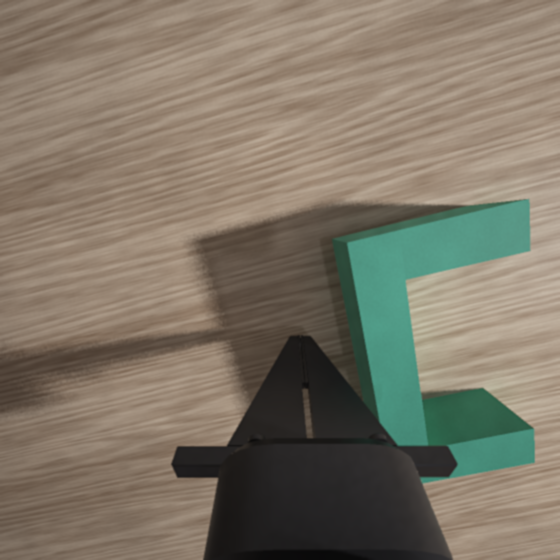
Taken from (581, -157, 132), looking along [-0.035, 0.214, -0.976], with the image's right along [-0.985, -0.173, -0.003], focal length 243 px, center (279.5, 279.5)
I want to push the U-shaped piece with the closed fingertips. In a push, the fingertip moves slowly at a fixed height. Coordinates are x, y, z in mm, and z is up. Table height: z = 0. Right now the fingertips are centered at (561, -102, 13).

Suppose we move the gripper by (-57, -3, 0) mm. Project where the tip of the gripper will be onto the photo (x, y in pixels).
(404, 349)

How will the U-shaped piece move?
It slides along with almost no turn.
